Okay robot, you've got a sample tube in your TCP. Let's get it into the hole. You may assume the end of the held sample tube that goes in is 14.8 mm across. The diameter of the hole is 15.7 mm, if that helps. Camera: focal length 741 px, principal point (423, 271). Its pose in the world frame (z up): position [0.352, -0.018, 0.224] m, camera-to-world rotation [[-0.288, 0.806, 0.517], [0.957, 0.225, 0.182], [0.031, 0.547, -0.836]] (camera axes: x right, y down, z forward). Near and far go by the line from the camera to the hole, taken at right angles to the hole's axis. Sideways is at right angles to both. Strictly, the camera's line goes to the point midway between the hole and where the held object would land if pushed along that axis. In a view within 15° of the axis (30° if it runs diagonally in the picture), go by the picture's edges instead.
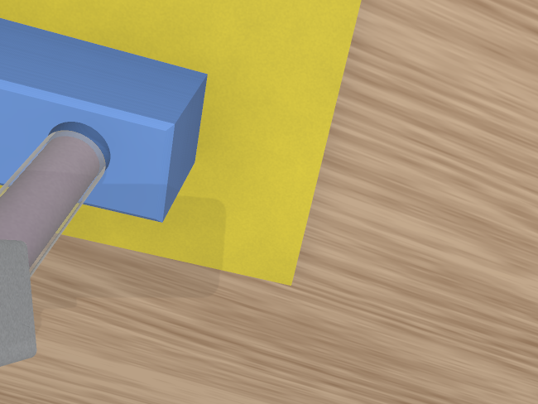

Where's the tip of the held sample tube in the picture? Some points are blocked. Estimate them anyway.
(75, 156)
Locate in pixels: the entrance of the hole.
(78, 150)
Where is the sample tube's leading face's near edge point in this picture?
(90, 139)
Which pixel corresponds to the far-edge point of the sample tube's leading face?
(61, 172)
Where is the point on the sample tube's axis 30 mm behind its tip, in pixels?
(19, 225)
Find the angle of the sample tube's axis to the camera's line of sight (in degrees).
38°
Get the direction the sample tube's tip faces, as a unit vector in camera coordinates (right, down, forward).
[0.01, -0.61, 0.79]
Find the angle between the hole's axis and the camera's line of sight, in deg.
33°
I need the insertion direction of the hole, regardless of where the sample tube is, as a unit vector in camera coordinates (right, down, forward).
[-0.03, -0.55, 0.84]
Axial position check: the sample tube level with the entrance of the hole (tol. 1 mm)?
No
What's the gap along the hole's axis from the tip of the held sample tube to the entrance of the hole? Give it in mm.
11 mm
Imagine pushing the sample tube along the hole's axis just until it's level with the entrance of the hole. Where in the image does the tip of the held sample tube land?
(90, 138)
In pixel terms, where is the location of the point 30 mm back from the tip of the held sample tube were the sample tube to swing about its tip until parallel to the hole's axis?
(23, 216)
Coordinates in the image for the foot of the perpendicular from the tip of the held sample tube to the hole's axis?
(63, 168)
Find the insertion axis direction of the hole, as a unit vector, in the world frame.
[0.00, 0.00, -1.00]
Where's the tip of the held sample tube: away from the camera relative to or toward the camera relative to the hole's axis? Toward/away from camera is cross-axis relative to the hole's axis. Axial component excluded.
Toward
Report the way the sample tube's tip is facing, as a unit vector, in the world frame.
[-0.08, 0.02, -1.00]
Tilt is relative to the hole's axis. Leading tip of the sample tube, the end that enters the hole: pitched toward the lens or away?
Toward the lens
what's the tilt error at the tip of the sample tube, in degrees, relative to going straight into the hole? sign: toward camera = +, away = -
+5°
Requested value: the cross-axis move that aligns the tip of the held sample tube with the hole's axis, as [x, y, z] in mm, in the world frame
[4.1, -2.7, 0.0]
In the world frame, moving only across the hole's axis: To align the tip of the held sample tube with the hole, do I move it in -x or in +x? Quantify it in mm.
+x, 4 mm
